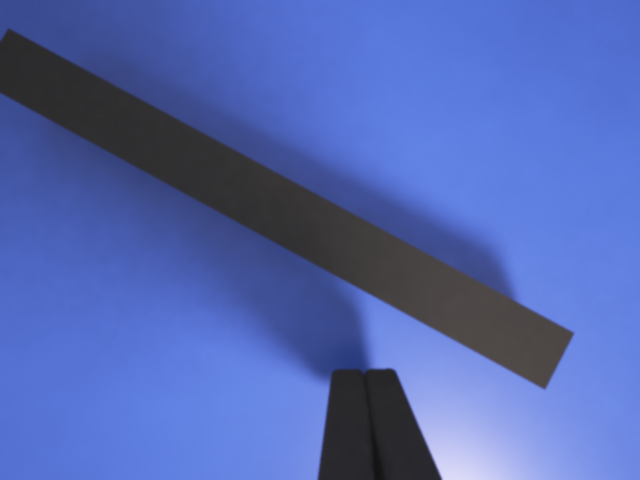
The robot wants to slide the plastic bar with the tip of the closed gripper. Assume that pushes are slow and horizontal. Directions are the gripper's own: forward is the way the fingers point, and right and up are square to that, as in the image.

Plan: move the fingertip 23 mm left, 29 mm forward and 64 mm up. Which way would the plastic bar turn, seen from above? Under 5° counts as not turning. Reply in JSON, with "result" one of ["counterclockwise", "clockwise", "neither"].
{"result": "counterclockwise"}

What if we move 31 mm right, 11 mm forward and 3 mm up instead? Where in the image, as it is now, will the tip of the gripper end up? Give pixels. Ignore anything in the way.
(457, 361)

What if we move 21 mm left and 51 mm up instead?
(281, 235)

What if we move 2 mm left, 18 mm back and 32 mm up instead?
(364, 346)

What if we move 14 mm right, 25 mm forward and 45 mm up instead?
(402, 221)

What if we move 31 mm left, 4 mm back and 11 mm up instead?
(252, 378)

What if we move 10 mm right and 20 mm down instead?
(395, 444)
